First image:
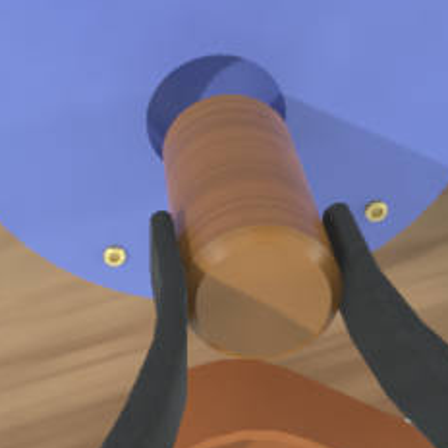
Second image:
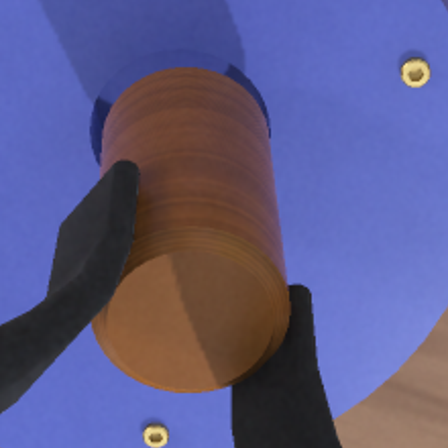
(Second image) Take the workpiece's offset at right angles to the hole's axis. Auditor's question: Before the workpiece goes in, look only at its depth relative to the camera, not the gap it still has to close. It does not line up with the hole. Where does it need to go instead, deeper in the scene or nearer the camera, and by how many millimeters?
Deeper in the scene, 3 mm

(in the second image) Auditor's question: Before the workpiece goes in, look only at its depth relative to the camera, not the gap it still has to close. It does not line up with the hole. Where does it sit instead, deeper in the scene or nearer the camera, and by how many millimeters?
Nearer the camera, 3 mm

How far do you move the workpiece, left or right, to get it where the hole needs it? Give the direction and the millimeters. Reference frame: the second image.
1 mm left

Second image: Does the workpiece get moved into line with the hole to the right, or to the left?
left

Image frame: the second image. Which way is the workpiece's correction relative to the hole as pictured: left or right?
Left

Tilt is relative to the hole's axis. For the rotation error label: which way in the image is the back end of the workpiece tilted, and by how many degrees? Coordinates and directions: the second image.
Right, 2°

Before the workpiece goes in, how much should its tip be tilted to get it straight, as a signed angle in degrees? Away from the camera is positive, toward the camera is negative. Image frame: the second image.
+2°
